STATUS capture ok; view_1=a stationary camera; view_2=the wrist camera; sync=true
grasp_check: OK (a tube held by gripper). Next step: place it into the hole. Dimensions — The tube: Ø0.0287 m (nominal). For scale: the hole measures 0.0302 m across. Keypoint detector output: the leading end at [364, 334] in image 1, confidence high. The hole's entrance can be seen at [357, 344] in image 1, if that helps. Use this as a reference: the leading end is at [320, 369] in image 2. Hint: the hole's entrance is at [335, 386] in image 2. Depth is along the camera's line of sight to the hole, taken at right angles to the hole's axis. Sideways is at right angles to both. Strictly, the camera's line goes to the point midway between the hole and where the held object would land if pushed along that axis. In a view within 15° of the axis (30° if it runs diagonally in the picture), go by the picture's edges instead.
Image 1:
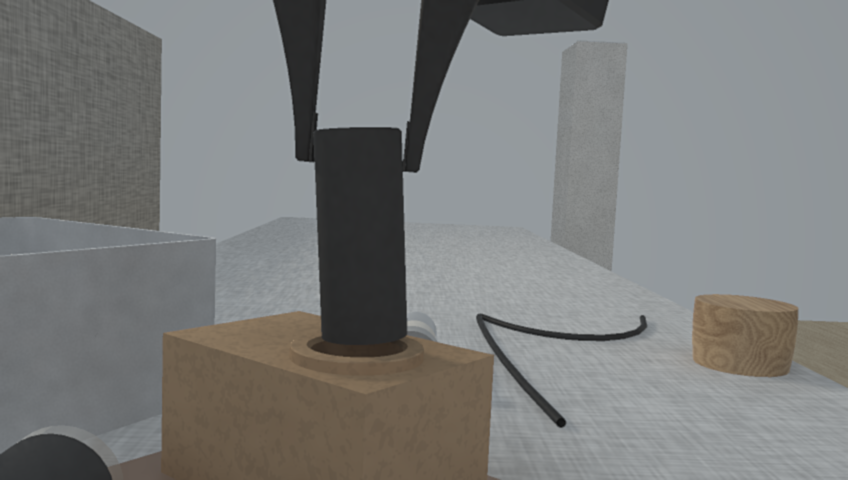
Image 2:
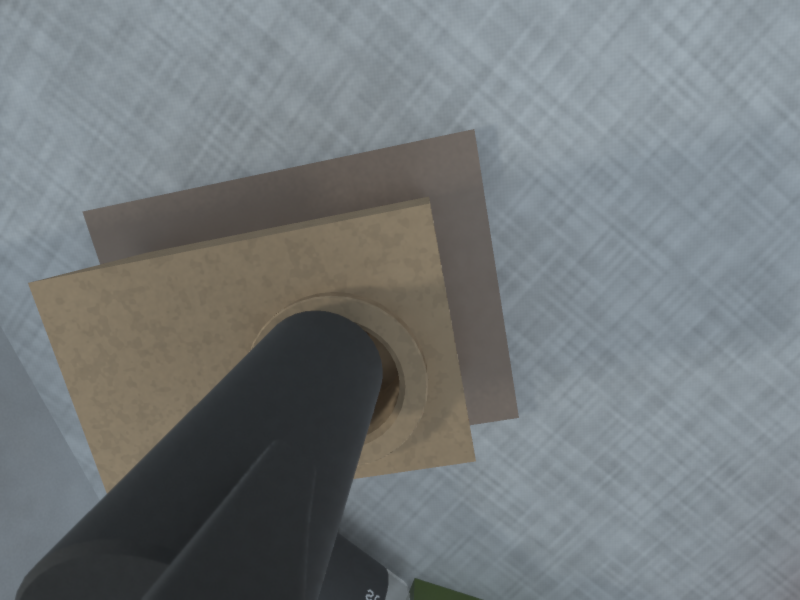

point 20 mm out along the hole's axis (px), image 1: [359, 284]
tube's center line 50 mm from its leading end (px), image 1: [359, 184]
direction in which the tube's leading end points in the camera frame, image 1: [0.03, 0.99, 0.10]
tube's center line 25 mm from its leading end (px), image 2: [285, 428]
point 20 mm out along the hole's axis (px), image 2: [316, 427]
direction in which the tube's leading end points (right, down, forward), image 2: [0.10, -0.29, 0.95]
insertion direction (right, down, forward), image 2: [0.05, -0.24, 0.97]
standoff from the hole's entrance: 2.2 mm
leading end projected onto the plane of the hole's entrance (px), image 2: [322, 366]
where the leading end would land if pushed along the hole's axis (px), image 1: [364, 341]
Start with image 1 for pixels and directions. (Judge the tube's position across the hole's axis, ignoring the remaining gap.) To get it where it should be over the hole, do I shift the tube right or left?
left
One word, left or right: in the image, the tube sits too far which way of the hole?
right
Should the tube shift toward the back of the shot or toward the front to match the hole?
Toward the front
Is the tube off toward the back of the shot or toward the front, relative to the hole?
Toward the back
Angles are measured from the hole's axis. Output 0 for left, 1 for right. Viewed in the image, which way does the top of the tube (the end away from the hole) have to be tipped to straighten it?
1
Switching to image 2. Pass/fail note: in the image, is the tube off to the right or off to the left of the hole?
Off to the left
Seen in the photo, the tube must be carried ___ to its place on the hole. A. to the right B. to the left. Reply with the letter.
A
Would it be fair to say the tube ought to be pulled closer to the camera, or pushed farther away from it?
pushed
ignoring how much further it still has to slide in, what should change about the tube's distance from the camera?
make it farther
